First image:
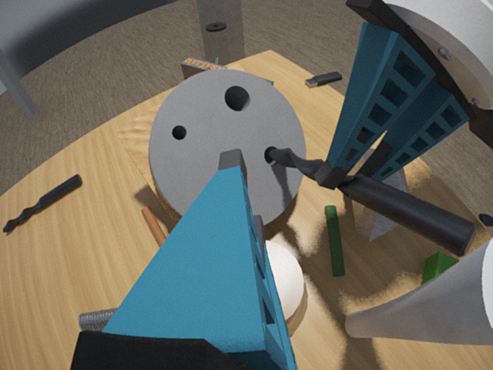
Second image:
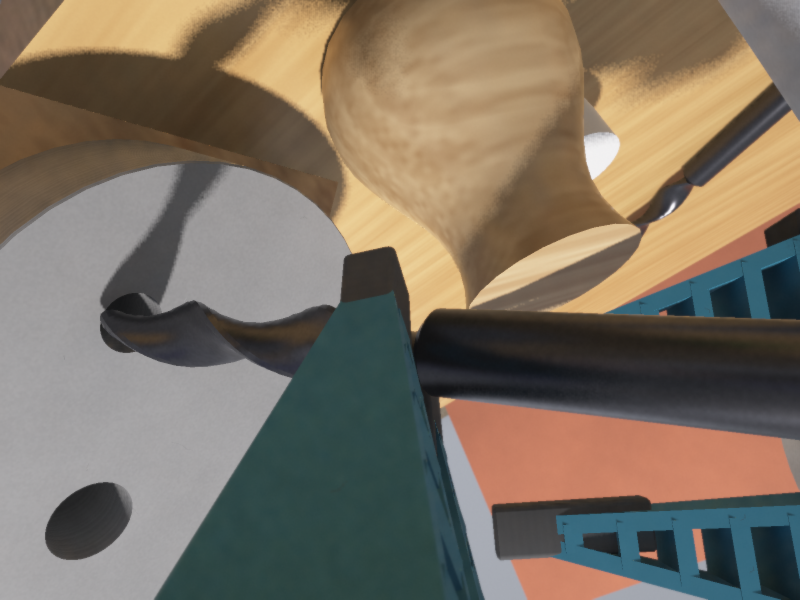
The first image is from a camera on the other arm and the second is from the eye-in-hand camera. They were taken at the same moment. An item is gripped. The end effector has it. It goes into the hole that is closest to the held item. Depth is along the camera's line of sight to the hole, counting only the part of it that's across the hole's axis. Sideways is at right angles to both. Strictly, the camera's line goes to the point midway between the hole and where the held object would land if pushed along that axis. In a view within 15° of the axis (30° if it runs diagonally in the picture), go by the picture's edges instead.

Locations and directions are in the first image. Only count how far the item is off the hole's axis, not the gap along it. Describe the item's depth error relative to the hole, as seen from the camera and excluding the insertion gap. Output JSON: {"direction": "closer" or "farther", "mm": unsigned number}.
{"direction": "farther", "mm": 2}
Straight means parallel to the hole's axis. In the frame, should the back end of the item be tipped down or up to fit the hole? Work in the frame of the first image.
up
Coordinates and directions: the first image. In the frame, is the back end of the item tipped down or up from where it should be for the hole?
down
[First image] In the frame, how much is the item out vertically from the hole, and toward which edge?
1 mm, toward the top edge
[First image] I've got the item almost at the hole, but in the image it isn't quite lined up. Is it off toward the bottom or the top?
top
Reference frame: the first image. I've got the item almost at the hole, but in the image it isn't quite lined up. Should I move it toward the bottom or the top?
bottom
